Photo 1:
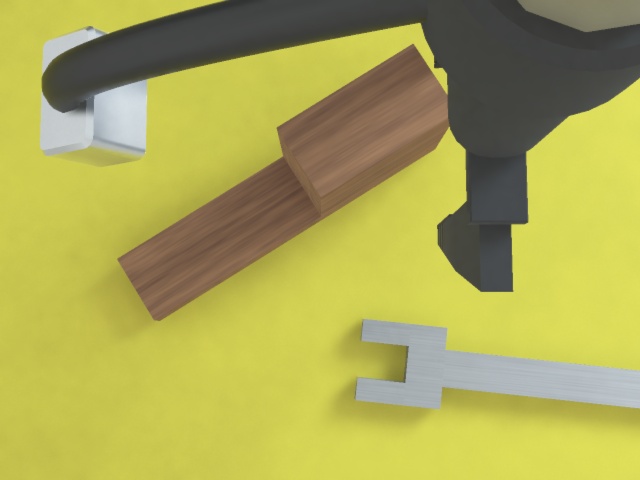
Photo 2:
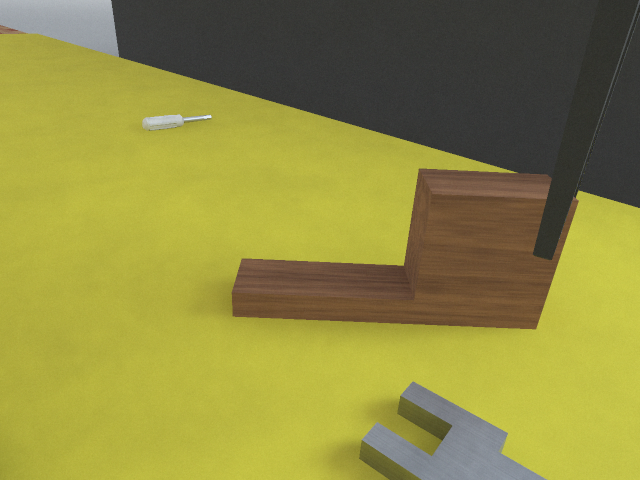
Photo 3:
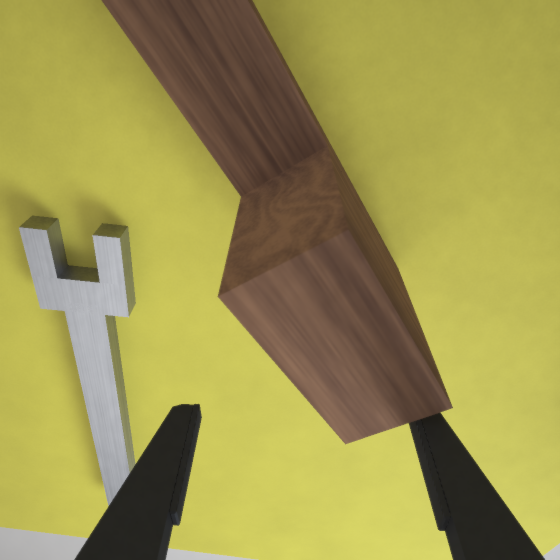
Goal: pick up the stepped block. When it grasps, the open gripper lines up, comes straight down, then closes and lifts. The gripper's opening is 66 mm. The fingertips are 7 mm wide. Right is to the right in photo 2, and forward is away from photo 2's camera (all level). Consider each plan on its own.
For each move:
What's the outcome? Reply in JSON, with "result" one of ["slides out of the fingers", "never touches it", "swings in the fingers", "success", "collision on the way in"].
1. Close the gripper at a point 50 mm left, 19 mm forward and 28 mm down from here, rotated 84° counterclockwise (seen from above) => {"result": "slides out of the fingers"}
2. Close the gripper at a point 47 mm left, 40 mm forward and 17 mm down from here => {"result": "slides out of the fingers"}
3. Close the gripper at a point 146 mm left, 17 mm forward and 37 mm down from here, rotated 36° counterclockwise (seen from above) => {"result": "never touches it"}
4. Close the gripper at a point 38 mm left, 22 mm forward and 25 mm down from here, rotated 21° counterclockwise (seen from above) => {"result": "success"}
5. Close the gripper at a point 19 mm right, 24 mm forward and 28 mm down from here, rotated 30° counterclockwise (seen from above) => {"result": "never touches it"}
